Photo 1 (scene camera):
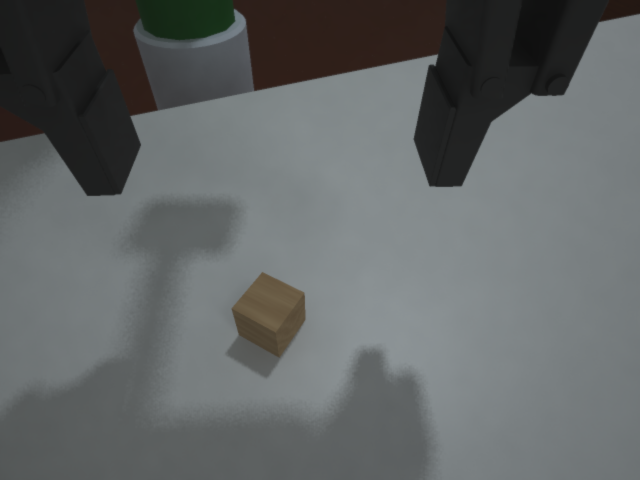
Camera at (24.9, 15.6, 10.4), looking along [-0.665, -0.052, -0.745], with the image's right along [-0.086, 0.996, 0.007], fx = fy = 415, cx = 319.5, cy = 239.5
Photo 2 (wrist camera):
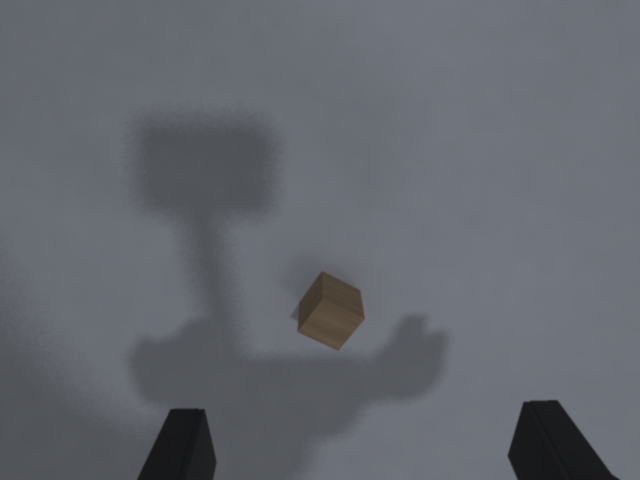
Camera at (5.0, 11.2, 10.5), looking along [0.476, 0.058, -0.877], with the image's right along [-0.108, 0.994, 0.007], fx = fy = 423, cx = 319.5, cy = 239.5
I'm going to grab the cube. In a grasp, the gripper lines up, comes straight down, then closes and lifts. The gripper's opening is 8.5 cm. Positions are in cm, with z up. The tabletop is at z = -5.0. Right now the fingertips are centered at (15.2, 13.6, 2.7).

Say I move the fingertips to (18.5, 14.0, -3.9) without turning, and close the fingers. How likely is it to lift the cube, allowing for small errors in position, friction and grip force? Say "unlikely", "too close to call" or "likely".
unlikely

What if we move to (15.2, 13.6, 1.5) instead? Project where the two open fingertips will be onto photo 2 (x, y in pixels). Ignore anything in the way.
(219, 401) and (498, 395)

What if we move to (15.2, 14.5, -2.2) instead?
(264, 325) and (487, 320)

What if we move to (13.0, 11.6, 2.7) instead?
(131, 374) and (467, 366)

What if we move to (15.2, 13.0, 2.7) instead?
(192, 434) and (495, 427)

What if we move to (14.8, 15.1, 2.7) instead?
(265, 429) and (571, 423)

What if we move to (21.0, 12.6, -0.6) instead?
(207, 455) and (412, 450)
